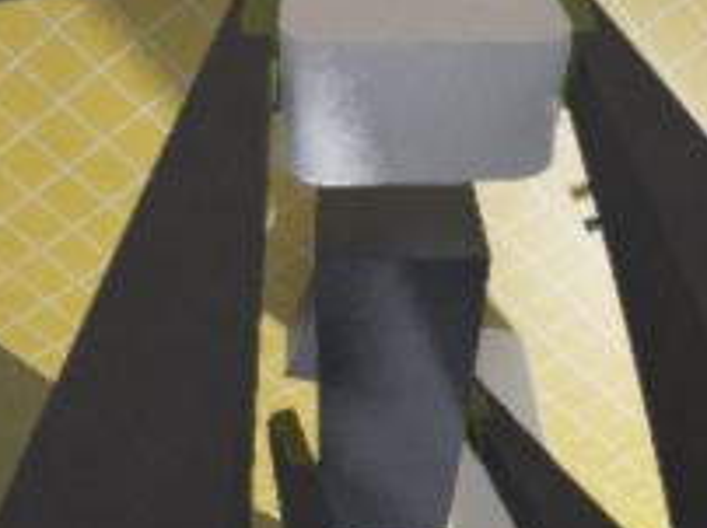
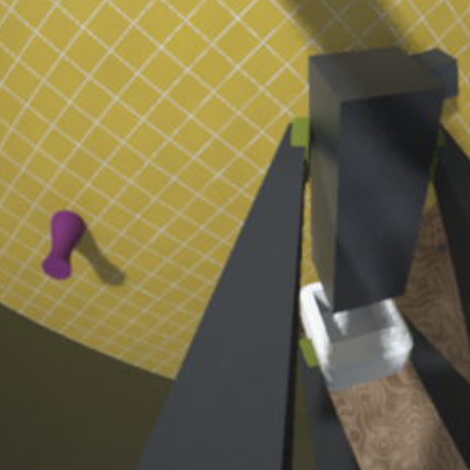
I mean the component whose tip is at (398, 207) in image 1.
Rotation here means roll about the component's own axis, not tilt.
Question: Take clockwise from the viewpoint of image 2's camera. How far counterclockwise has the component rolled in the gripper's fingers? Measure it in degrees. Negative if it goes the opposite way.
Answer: +17

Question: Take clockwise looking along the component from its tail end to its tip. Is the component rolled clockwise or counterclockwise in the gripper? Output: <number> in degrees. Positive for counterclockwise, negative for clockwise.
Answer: +17

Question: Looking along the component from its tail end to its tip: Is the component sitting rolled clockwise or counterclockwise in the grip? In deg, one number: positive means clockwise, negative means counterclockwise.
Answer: -17

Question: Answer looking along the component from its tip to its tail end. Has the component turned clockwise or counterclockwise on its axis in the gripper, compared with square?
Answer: clockwise

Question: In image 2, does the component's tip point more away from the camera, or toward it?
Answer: away
